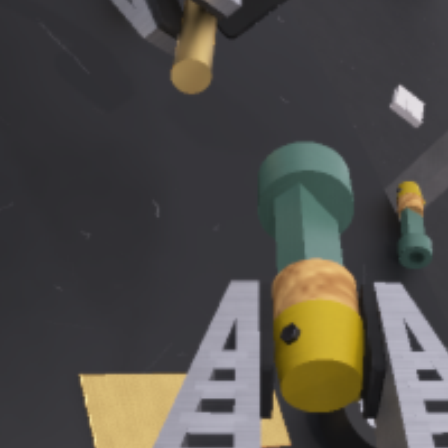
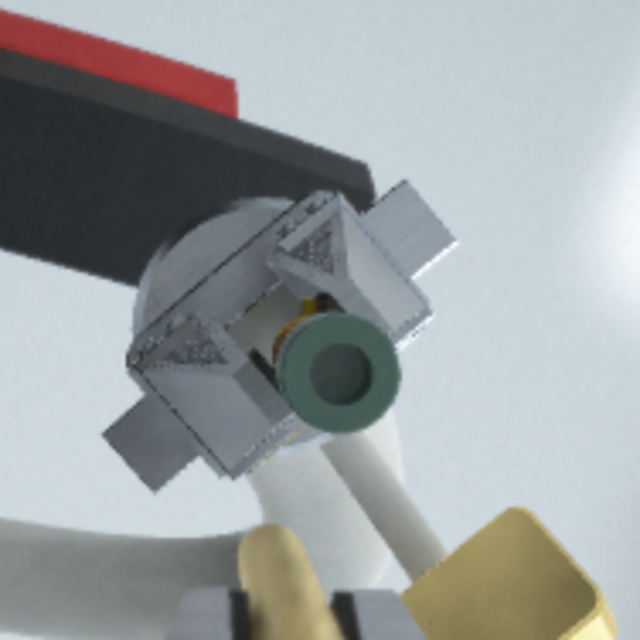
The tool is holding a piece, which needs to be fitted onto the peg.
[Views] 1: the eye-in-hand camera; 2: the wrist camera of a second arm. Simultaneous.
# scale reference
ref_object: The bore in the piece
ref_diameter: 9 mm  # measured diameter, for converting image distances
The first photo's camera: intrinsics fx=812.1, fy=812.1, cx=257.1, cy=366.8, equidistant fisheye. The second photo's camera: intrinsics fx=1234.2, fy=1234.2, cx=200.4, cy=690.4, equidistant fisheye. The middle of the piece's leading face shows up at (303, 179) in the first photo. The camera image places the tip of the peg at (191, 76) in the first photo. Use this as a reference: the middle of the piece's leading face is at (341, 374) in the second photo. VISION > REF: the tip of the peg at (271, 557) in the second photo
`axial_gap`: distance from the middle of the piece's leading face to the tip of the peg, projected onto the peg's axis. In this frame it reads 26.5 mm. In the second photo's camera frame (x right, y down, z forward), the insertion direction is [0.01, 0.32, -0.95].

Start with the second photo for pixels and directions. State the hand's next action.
Shift the piece 11.5 mm left and 20.7 mm down in the image. Then slide it straight on.
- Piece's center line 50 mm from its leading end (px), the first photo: (321, 382)
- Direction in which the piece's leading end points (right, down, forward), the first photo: [-0.01, -0.74, 0.67]
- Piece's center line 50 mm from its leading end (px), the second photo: (307, 351)
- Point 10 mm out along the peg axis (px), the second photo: (266, 540)
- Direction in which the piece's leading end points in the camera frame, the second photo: [0.01, 0.33, -0.94]
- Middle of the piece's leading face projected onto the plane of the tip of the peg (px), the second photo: (368, 390)
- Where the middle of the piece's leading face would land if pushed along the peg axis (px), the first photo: (297, 110)
